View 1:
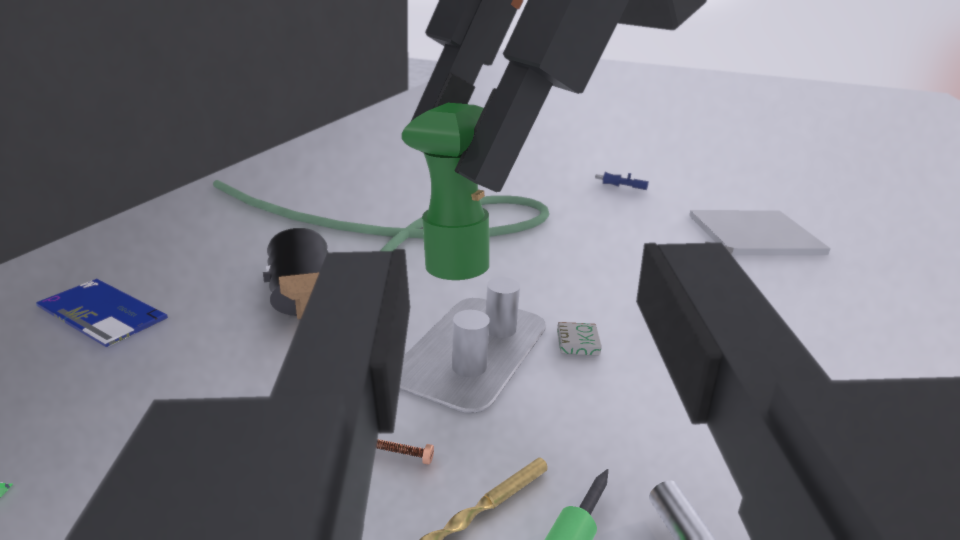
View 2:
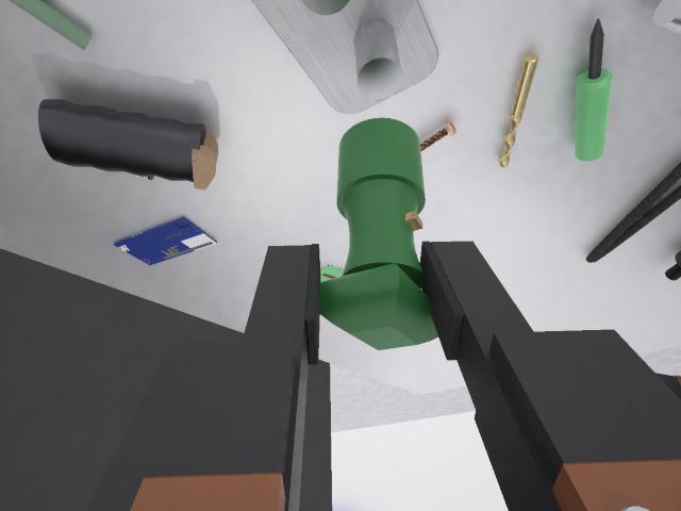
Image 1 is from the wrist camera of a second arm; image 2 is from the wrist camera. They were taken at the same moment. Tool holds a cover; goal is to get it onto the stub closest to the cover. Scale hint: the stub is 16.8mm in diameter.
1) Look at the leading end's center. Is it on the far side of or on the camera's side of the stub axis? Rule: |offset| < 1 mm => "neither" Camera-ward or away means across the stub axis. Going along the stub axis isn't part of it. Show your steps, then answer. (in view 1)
View 1: leading end at (457, 265), stub at (471, 319)
View 2: leading end at (379, 149), stub at (379, 79)
Let g be the gap along the axis, d the offset away from view 1's camera, and s the offset to the right in view 1
s ≈ -7.1 mm
In view 1 it looks 22.9 mm out along the axis: 0.84 g + 0.54 d + 0.01 s = 22.9
In view 2 it looks 21.8 mm out along the axis: 0.57 g - 0.58 d - 0.59 s = 21.8
Solving: g = 28.7 mm, d = -2.1 mm
So: Camera's side
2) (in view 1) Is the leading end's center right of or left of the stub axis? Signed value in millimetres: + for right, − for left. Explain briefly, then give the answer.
Leading end at (457, 265), stub at (471, 319)
Gap along the axis ≈ 28.7 mm
Pushed straight on, it lands at (455, 321)
Its miss has a component of 15.5 px left
Scale that way ≈ 2.18 px/mm
Offset = 15.5 / 2.18 = 7.1 mm
So: -7.1
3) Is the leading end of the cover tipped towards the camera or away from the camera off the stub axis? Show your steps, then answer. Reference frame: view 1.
If it were straight, the cover would be seen about 62° from end-on
It's seen about 64° from end-on
Its back end leans 64 - 62 = 2° away from the camera, so its leading end points towards the camera
So: Towards
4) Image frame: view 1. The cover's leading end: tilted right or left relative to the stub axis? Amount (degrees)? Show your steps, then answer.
Leading end at (457, 265)
50 mm back along its center line: (453, 153)
If it were straight, that would be at (461, 154)
The difference has a component of 8.1 px left
At about 2.52 px/mm, that's 8.1 / 2.52 = 3.2 mm
Its back end leans asin(3.2 / 50) = 4° that way, so its leading end points right
So: 4° right
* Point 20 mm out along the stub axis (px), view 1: (473, 281)
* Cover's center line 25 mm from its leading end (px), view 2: (380, 207)
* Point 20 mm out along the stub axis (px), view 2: (384, 115)
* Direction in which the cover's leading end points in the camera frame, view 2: [0.03, -0.87, 0.50]
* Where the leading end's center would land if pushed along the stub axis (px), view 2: (373, 96)
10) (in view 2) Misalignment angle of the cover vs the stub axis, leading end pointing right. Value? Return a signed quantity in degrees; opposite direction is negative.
4
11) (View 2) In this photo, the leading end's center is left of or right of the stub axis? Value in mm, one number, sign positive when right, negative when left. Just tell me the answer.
-3.3
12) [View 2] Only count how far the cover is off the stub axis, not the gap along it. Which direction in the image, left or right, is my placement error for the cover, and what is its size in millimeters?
Left, 3.3 mm
